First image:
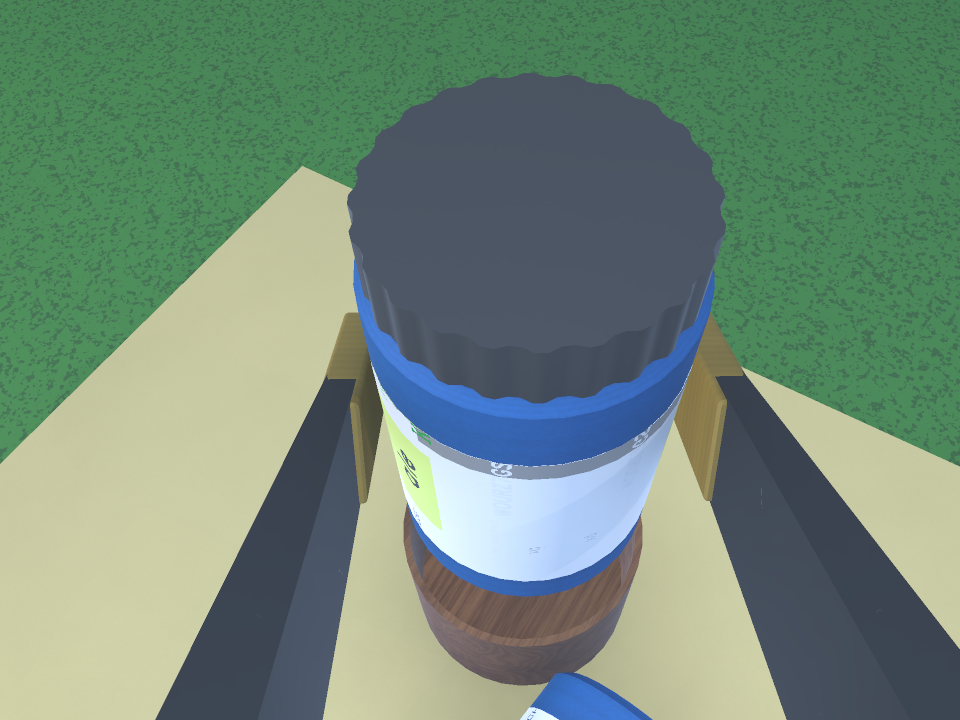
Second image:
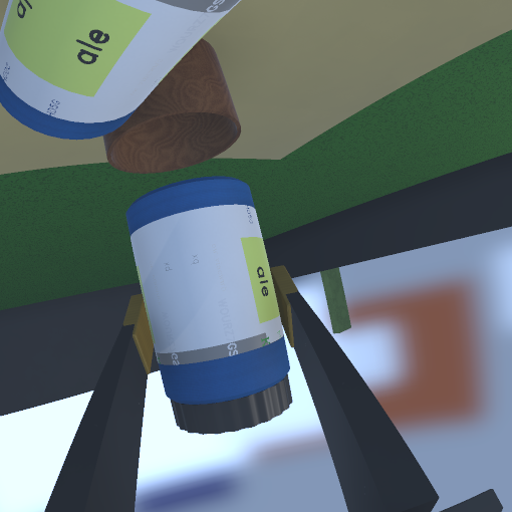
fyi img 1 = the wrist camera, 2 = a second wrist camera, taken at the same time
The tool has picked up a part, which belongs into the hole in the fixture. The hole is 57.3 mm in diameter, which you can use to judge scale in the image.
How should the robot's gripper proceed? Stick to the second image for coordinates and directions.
It's lined up and straight, so guide it straight in.
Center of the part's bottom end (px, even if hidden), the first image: (524, 482)
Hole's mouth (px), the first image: (522, 524)
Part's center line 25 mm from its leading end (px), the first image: (526, 431)
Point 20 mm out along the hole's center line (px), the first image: (522, 492)
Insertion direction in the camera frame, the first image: [0.04, 0.54, 0.84]
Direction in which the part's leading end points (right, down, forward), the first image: [0.03, 0.54, 0.84]
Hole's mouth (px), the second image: (174, 145)
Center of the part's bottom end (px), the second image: (187, 198)
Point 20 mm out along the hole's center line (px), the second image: (184, 186)
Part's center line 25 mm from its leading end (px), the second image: (200, 254)
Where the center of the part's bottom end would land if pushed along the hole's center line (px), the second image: (174, 145)
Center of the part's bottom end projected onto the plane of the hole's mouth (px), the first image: (523, 525)

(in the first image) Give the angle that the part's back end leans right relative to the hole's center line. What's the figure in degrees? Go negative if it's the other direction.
1

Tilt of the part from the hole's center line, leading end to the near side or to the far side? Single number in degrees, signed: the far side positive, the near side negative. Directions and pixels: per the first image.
0
